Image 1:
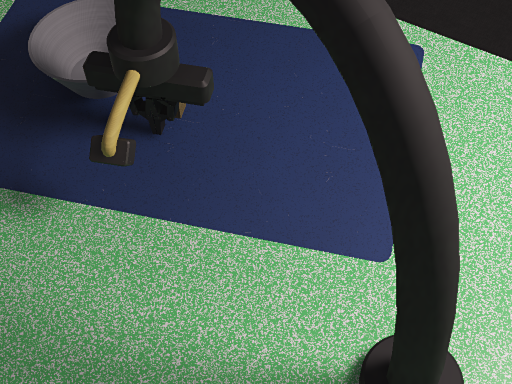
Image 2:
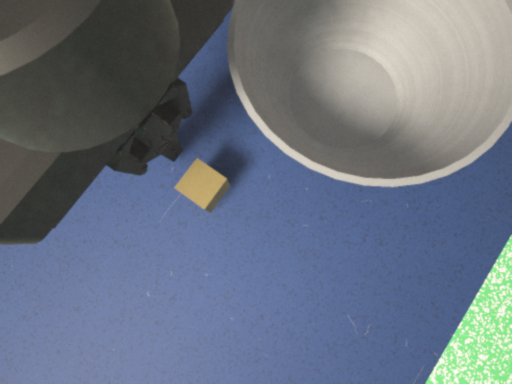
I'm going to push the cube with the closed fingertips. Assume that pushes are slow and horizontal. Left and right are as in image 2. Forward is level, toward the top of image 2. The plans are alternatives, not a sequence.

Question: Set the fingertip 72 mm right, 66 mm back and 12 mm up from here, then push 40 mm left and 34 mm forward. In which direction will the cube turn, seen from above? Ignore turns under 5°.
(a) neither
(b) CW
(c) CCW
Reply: a

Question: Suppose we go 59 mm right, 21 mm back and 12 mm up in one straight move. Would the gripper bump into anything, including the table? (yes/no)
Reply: yes

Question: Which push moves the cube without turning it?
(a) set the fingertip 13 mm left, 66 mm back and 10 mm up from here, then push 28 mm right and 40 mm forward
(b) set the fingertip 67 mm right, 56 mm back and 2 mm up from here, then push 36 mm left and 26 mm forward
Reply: (b)

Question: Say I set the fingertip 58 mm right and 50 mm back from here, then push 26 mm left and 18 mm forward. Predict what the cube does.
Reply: It slides along with almost no turn.

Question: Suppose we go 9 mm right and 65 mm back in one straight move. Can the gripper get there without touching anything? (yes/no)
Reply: no

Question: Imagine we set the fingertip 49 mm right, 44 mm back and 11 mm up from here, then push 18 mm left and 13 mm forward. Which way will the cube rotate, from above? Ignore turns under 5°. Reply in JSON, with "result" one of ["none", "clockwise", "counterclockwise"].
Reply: {"result": "none"}

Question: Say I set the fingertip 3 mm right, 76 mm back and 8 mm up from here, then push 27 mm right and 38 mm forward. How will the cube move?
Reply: It slides, and turns counterclockwise by about 15° (seen from above).

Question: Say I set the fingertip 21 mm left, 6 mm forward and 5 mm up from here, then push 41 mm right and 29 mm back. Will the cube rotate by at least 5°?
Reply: No.

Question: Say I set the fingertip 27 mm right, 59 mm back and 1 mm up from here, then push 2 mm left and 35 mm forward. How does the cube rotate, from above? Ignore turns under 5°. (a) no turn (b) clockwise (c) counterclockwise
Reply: c

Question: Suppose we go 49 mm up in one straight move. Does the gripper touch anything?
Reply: No.

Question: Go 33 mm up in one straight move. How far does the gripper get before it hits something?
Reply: All the way
